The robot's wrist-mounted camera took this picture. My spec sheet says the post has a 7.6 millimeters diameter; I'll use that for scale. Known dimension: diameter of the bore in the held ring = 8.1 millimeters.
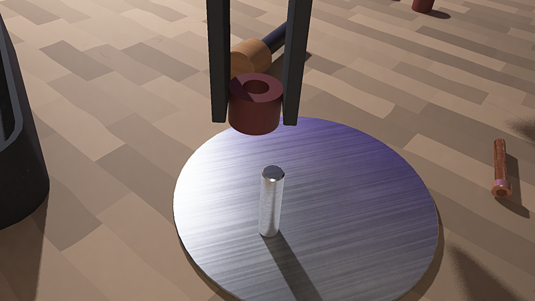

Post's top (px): (273, 172)
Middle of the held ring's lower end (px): (253, 120)
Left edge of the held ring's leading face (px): (228, 117)
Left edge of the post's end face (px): (263, 171)
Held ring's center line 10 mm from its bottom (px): (255, 93)
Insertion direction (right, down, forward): [-0.05, 0.75, 0.65]
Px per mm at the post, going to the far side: 2.1
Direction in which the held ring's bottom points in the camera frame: [-0.08, 0.75, 0.66]
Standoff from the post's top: 0.013 m
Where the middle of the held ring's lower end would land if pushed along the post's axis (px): (252, 151)
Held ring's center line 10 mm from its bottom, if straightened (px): (254, 93)
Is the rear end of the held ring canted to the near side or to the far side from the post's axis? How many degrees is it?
0.1° to the near side
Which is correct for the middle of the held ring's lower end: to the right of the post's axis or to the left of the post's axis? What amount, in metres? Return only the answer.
0.007 m left
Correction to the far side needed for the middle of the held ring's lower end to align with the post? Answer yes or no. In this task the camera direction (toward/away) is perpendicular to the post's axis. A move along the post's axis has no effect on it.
No
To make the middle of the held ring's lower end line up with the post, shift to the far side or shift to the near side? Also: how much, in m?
0.010 m to the near side
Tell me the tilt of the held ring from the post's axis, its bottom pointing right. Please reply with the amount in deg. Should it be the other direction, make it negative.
-1.6
